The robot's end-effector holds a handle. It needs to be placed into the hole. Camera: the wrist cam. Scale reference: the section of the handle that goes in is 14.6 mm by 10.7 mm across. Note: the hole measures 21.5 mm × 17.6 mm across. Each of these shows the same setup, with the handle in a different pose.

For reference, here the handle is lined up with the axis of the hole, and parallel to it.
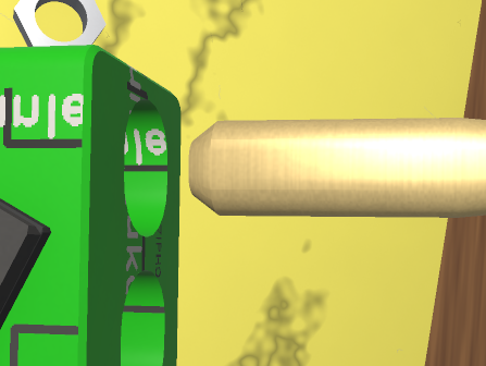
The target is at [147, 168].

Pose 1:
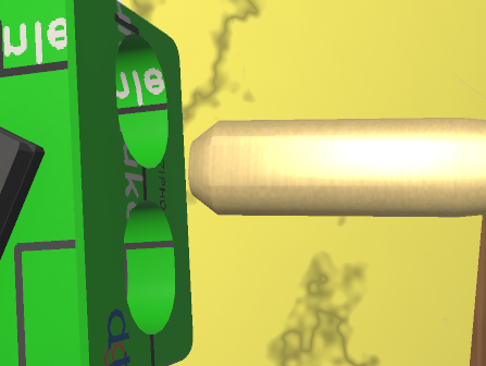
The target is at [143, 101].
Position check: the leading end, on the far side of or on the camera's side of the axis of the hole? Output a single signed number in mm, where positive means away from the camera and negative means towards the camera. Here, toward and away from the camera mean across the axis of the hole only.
-4
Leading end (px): [195, 168]
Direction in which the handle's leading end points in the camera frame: [-0.99, -0.01, 0.15]

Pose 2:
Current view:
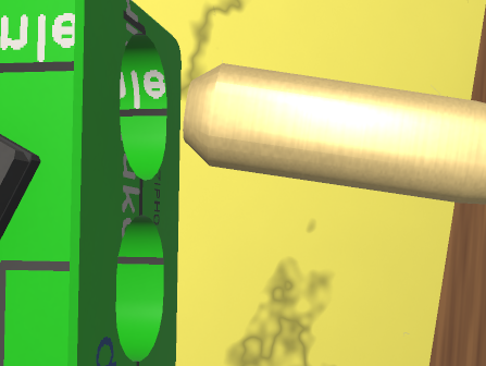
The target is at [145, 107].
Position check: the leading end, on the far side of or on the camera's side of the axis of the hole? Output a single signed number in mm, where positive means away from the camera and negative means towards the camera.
-3
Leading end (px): [189, 111]
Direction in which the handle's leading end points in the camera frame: [-0.99, -0.15, -0.01]

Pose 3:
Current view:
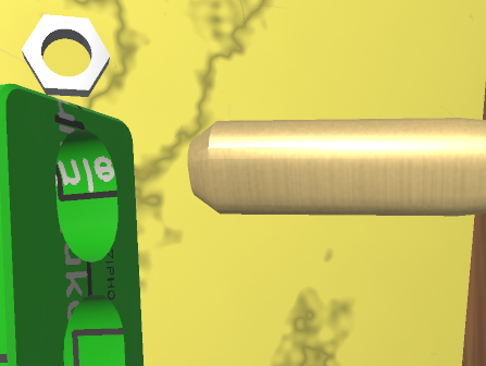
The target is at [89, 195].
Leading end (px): [195, 168]
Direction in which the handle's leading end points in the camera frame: [-0.99, -0.01, 0.15]

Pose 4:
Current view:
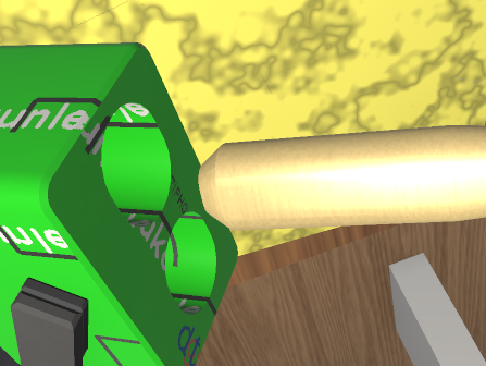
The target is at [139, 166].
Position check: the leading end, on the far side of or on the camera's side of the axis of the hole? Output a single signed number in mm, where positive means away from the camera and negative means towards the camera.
4
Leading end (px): [208, 188]
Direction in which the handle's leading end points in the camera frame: [-0.96, 0.04, 0.27]

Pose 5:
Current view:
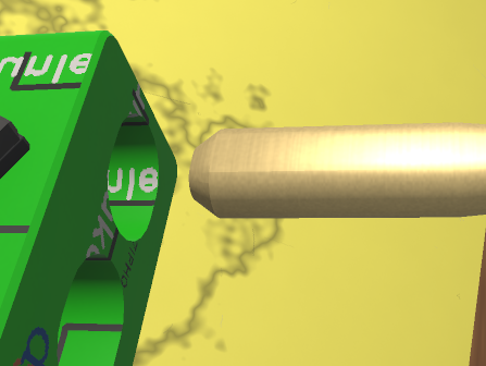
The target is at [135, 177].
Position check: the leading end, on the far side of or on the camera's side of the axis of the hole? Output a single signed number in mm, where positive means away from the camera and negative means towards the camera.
-3
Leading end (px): [197, 173]
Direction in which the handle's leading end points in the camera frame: [-0.99, 0.00, 0.17]

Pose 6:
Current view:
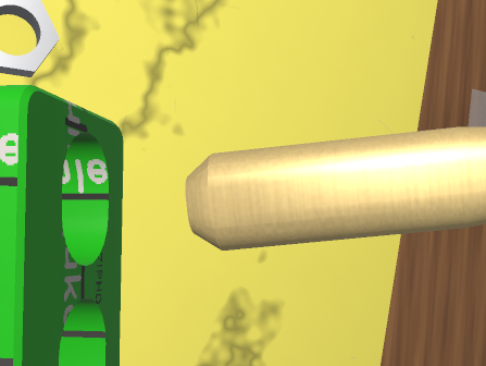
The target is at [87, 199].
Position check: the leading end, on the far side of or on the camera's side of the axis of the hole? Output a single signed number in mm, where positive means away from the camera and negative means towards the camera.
-6
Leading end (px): [192, 204]
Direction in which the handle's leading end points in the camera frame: [-0.99, 0.10, 0.09]

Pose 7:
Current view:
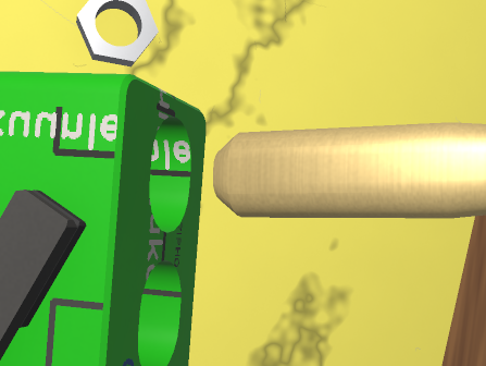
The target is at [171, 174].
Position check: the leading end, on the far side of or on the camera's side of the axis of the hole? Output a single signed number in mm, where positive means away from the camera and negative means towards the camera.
-5
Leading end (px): [222, 175]
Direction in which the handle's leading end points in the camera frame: [-0.93, -0.01, 0.38]
